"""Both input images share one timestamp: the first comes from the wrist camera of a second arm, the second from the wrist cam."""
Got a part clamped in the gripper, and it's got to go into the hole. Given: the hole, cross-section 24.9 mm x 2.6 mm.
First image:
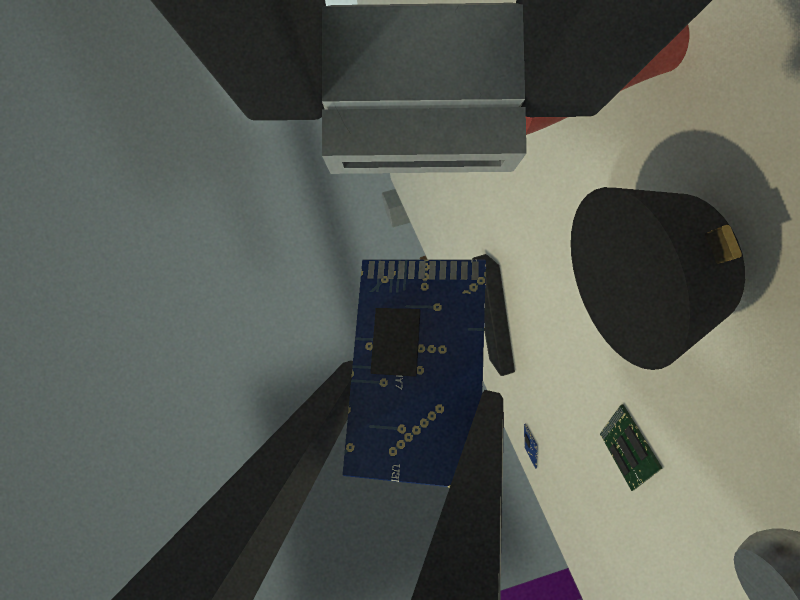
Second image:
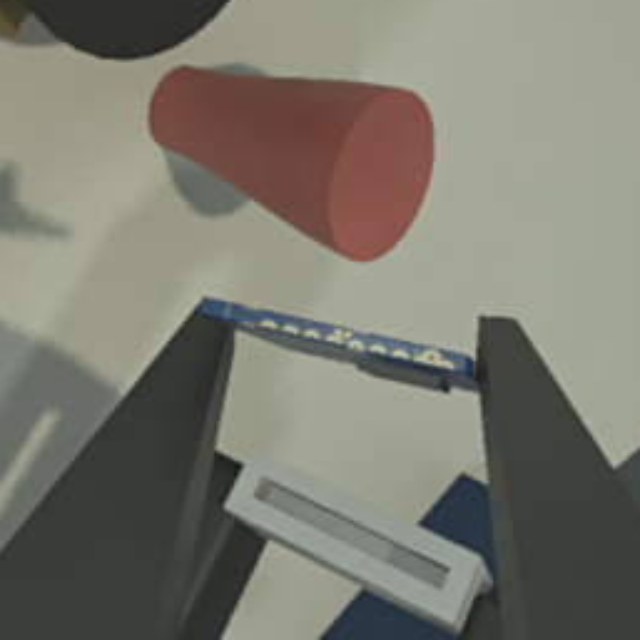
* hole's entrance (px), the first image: (422, 164)
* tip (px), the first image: (422, 260)
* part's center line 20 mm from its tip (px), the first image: (416, 364)
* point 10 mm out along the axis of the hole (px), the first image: (423, 227)
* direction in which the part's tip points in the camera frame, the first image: [0.07, -0.97, 0.23]
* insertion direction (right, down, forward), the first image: [-0.01, -1.00, 0.05]
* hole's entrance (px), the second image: (349, 531)
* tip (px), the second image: (391, 366)
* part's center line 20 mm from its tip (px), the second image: (365, 352)
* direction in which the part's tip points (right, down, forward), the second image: [0.16, 0.32, 0.93]
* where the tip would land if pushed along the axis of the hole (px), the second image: (404, 394)
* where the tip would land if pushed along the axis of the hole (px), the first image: (422, 195)
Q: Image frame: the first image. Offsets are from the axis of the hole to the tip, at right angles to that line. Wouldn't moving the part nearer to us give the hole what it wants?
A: Yes
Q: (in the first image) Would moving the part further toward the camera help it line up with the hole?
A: Yes
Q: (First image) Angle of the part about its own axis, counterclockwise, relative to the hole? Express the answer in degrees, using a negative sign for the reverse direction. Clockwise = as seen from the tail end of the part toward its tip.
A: 11.1
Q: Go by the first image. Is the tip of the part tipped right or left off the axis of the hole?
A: right
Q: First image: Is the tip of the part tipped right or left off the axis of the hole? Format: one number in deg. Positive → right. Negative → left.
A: 3.9
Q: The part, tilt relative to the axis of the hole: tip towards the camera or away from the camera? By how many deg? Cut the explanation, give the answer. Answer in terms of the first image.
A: 10.3° away
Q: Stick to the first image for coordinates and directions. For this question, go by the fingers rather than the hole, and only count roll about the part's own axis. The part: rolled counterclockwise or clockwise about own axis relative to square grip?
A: clockwise
